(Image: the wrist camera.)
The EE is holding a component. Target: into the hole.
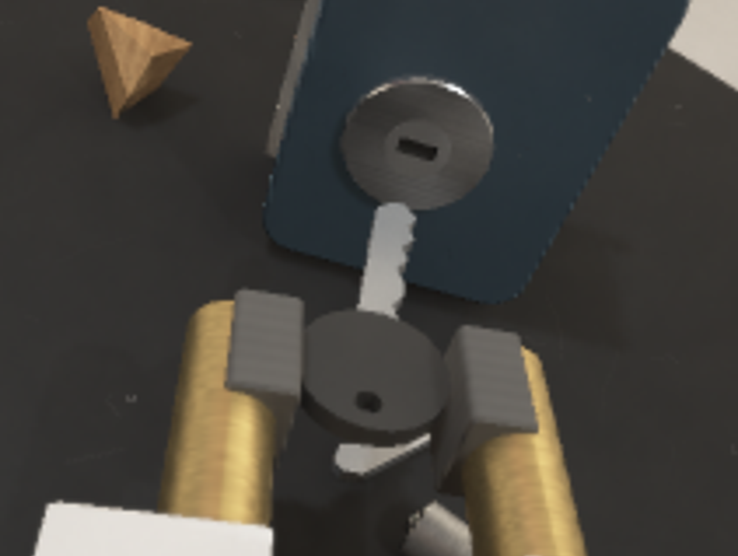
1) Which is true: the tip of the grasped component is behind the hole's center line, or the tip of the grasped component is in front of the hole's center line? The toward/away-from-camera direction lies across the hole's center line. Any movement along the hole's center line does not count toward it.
In front
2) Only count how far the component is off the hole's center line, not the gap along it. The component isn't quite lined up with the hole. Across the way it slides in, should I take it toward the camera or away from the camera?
away
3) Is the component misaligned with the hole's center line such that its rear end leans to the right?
No
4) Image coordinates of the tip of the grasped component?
(396, 209)
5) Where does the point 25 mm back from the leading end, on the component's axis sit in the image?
(382, 300)
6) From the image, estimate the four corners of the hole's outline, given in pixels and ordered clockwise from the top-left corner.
(400, 136), (439, 148), (433, 162), (395, 150)
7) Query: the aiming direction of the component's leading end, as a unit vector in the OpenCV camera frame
[0.13, -0.66, 0.74]
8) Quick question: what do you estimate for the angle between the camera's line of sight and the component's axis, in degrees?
36
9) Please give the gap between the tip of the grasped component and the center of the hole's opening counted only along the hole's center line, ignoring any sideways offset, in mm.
23.0
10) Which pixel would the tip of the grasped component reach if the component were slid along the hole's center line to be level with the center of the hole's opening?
(401, 140)
